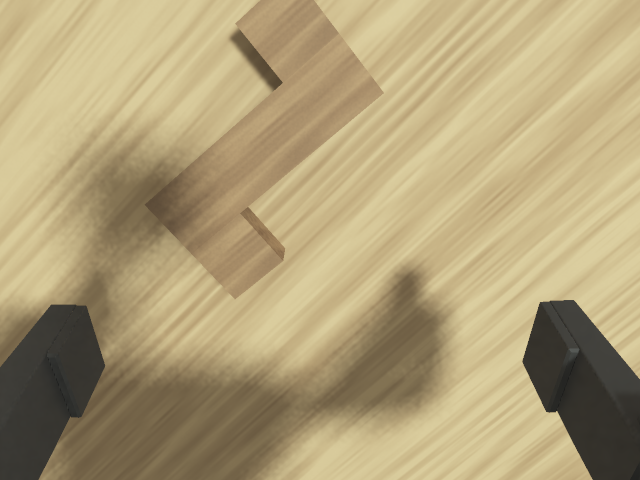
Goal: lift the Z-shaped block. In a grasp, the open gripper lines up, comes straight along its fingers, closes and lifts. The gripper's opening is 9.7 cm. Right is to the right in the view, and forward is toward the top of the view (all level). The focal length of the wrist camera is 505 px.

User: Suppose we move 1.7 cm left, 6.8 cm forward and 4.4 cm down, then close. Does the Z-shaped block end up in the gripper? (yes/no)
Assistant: no
